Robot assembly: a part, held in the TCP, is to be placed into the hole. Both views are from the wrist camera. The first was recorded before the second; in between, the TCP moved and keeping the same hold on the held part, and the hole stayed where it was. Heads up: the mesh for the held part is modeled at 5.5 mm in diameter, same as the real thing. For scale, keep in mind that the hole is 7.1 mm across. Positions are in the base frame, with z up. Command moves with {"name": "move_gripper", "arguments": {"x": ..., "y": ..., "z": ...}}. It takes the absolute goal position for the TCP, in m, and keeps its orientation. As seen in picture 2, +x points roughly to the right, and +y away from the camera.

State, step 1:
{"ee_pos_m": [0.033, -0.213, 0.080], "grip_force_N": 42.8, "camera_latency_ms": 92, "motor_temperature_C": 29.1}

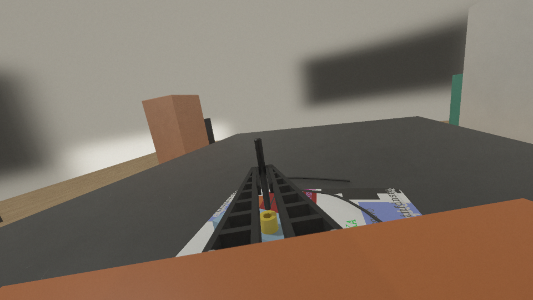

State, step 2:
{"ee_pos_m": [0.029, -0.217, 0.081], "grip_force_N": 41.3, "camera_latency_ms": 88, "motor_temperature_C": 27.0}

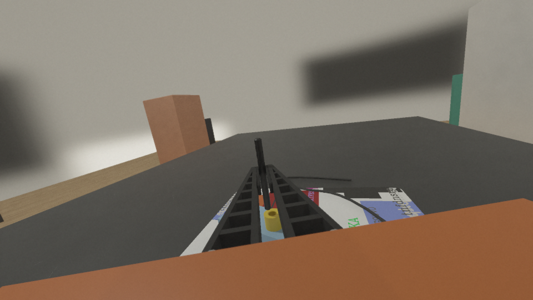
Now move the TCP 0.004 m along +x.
{"name": "move_gripper", "arguments": {"x": 0.033, "y": -0.217, "z": 0.081}}
